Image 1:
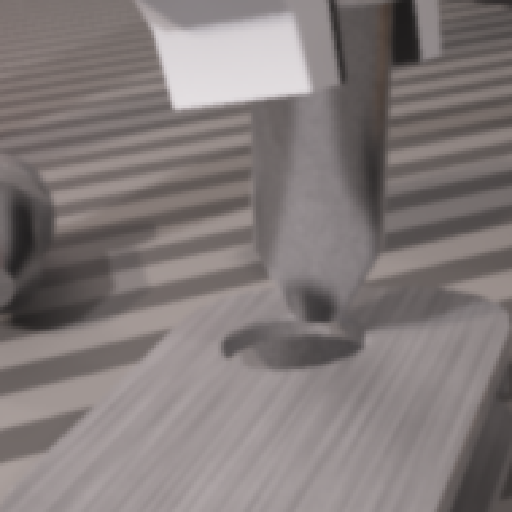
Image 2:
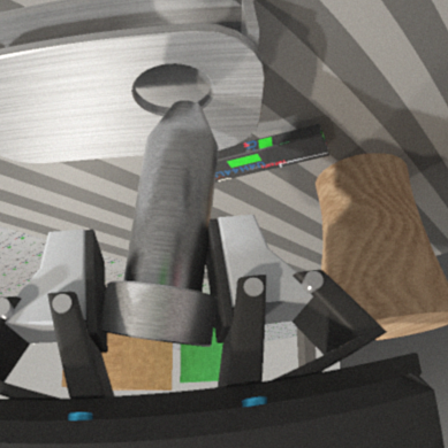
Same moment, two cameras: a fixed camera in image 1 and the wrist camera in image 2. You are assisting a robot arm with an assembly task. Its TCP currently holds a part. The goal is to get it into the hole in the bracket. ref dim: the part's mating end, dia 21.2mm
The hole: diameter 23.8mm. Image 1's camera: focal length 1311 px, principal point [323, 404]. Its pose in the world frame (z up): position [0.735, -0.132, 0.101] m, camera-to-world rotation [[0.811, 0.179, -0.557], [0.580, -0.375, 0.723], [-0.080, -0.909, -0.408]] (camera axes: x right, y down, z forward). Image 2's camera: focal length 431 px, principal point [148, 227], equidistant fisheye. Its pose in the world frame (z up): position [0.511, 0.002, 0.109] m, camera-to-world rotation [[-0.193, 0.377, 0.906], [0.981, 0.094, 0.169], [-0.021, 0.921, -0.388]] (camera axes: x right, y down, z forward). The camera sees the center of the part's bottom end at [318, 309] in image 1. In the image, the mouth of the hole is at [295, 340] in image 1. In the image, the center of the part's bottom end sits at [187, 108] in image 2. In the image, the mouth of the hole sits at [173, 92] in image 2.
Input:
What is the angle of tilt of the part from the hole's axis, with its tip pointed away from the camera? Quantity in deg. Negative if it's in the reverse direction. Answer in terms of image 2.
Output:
-8
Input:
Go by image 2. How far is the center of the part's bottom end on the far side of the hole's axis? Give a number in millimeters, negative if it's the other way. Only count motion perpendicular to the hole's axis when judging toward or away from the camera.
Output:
3
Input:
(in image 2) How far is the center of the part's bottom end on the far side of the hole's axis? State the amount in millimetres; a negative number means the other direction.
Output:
3
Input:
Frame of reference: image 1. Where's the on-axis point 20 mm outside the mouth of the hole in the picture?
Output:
[284, 224]
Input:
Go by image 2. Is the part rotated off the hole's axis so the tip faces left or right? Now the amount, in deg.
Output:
Right, 8 degrees
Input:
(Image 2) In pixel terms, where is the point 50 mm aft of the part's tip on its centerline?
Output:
[164, 272]
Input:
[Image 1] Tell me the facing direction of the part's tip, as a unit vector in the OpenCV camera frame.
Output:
[-0.01, 0.83, 0.56]
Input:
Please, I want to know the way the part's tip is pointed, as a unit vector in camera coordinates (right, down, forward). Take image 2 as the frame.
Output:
[0.15, -0.96, 0.24]
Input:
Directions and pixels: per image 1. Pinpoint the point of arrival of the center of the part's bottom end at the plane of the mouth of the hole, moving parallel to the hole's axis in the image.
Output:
[320, 332]
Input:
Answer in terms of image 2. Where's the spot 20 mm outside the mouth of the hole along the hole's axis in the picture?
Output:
[173, 146]
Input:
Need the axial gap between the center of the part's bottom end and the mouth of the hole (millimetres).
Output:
4 mm
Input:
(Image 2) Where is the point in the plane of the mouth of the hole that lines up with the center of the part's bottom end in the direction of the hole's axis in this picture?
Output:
[186, 98]
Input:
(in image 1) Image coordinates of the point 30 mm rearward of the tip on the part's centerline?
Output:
[319, 140]
